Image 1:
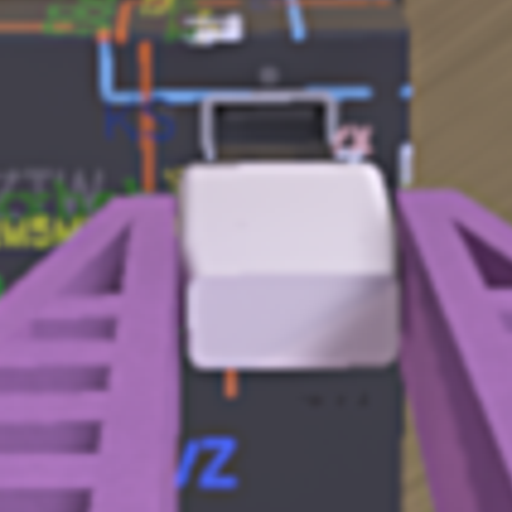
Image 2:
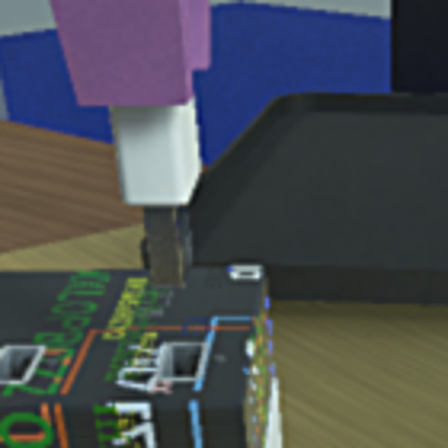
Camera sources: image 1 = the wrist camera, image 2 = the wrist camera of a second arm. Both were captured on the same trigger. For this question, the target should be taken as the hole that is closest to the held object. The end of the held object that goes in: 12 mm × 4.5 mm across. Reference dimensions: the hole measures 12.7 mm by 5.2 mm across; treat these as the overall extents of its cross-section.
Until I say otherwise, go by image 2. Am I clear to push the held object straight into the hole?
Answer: Yes. It's lined up and straight, so guide it straight in.
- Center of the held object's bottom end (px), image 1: (273, 164)
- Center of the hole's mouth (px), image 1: (269, 123)
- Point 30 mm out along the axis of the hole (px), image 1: (283, 228)
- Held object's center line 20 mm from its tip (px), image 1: (283, 240)
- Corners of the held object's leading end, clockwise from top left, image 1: (213, 144), (334, 142), (334, 185), (213, 187)
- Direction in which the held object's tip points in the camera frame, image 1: [0.00, -0.24, 0.97]
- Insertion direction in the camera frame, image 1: [0.00, -0.25, 0.97]
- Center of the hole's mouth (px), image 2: (183, 361)
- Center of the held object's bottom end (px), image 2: (172, 273)
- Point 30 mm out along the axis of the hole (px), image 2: (157, 154)
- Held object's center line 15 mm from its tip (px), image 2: (160, 166)
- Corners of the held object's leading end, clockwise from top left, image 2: (162, 260), (193, 260), (183, 288), (151, 288)
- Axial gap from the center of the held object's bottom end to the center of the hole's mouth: 13 mm
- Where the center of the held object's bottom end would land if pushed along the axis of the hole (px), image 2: (183, 360)
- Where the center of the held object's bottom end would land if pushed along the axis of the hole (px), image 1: (268, 122)
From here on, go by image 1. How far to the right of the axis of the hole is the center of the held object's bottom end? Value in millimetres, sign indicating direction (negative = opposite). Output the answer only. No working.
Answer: 0
